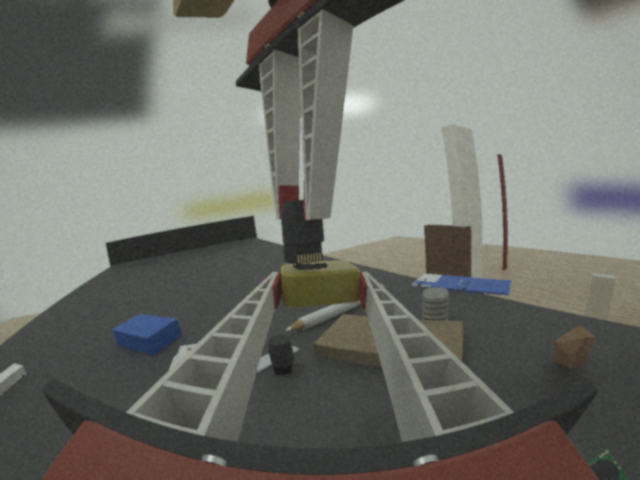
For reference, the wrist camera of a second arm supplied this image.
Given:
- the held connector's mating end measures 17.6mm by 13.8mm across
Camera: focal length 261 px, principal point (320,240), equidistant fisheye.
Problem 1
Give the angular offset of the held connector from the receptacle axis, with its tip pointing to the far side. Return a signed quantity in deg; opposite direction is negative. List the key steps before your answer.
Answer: If it were straight, the held connector would be seen about 79° from end-on
It's seen about 82° from end-on
Its tail end leans 82 - 79 = 3° to the far side, so its tip points to the near side
Final answer: -3
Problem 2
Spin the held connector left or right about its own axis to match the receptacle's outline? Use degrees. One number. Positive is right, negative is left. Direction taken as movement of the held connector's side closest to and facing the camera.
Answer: -11
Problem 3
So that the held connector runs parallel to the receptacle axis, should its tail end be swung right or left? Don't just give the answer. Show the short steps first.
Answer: Tip at (305,261)
20 mm back along its center line: (301,220)
If it were straight, that would be at (304,219)
The difference has a component of 2.4 px left
At about 2.08 px/mm, that's 2.4 / 2.08 = 1.2 mm
Its tail end leans asin(1.2 / 20) = 3° that way, so its tip points right
Final answer: Right
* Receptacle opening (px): (310,266)
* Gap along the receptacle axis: 3.2 mm
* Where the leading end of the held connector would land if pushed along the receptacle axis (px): (305,267)
